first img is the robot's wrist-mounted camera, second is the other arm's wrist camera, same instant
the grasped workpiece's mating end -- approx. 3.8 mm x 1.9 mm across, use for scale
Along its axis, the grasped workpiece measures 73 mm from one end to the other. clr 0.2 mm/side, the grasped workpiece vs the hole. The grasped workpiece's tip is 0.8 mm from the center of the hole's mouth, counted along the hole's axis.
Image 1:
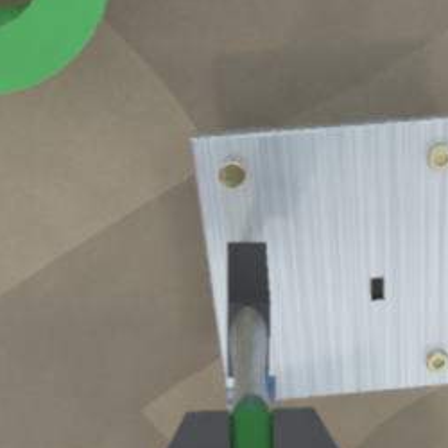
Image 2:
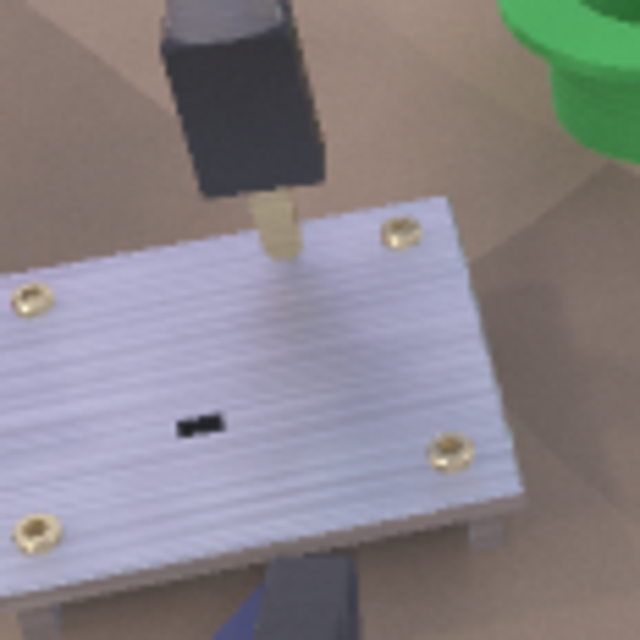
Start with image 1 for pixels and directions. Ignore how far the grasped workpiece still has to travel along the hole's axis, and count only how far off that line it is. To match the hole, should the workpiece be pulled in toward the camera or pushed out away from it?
Pushed out

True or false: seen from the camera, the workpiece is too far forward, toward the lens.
True

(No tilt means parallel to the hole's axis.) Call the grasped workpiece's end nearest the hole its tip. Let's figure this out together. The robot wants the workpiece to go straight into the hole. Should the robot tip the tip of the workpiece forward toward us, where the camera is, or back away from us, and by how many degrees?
Back away from us, 2 degrees.

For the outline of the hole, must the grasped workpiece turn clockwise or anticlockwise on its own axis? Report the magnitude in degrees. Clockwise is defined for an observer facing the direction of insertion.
6° anticlockwise

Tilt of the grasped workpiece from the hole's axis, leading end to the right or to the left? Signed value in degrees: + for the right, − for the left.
0
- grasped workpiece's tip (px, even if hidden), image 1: (245, 245)
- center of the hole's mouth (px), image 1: (377, 288)
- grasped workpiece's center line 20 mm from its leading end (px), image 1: (247, 311)
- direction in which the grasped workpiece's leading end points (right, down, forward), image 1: [-0.10, -0.57, 0.82]
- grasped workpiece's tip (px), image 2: (286, 256)
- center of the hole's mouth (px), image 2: (200, 425)
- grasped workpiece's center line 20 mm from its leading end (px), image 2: (243, 94)
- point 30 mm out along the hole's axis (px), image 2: (134, 166)
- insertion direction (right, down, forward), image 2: [0.06, 0.77, 0.63]
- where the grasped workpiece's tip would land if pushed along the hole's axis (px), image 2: (287, 262)
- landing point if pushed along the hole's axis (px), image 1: (245, 243)
